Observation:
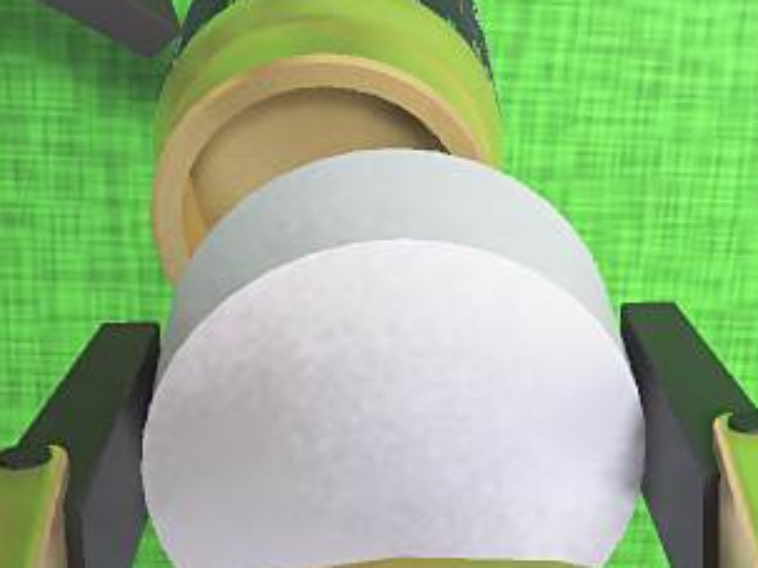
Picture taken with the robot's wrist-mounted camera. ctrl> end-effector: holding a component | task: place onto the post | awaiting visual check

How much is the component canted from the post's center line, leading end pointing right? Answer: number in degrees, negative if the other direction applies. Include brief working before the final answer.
Leading end at [392, 353]
20 mm back along its center line: [397, 445]
If it were straight, that would be at [395, 446]
The difference has a component of 2.2 px right
At about 9.33 px/mm, that's 2.2 / 9.33 = 0.2 mm
Its rear end leans asin(0.2 / 20) = 1° that way, so its leading end points left
=> -1
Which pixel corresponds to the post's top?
[325, 219]
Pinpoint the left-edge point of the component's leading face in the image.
[165, 354]
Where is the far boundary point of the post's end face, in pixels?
[324, 364]
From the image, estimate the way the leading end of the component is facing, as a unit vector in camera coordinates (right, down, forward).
[-0.12, -0.37, 0.92]
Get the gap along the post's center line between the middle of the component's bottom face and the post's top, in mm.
37.7
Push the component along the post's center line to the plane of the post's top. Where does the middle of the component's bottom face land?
[389, 218]
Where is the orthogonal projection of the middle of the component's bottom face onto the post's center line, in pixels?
[318, 354]
